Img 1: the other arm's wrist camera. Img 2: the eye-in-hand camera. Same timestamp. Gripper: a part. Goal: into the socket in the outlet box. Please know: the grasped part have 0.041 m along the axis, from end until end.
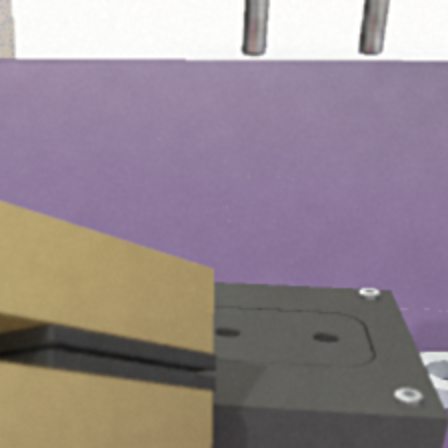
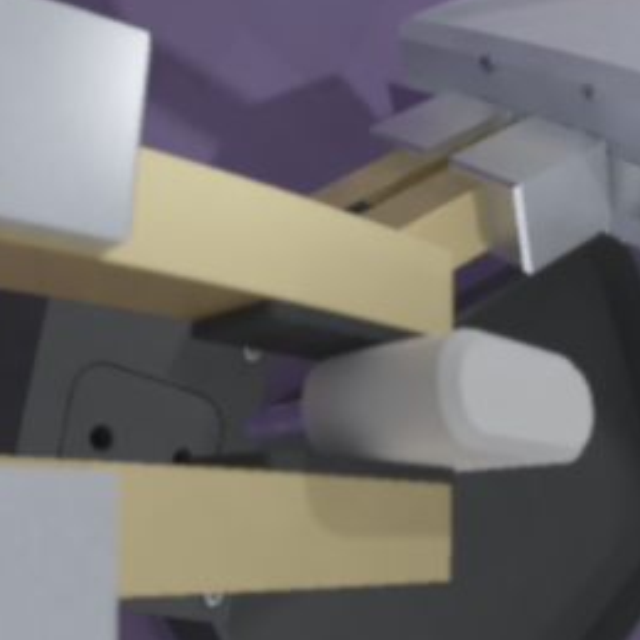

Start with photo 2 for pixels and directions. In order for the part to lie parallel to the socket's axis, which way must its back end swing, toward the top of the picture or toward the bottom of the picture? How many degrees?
Down, 2°
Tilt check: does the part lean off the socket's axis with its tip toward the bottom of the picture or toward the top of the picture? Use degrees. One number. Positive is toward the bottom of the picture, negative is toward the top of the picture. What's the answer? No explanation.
2
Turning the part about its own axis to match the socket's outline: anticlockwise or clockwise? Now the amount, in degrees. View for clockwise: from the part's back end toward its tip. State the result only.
Clockwise, 10°
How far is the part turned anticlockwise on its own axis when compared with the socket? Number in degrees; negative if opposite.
10
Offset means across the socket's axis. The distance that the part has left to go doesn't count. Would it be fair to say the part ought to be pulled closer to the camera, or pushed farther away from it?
pushed
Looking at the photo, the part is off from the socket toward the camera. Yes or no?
Yes
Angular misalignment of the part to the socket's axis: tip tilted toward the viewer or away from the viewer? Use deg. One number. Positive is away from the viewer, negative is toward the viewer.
-1
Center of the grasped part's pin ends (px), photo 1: (311, 55)
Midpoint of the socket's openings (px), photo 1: (276, 334)
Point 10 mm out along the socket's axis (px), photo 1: (282, 283)
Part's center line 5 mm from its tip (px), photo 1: (315, 19)
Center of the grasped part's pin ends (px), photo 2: (303, 431)
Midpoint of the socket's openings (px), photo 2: (144, 450)
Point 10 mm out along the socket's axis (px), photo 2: (171, 446)
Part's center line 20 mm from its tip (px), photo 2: (403, 416)
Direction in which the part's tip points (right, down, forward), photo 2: [-0.73, 0.02, 0.69]
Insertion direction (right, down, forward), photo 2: [-0.72, -0.02, 0.69]
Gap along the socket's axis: 47.8 mm
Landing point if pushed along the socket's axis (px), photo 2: (140, 449)
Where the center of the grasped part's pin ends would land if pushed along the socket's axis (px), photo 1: (281, 334)
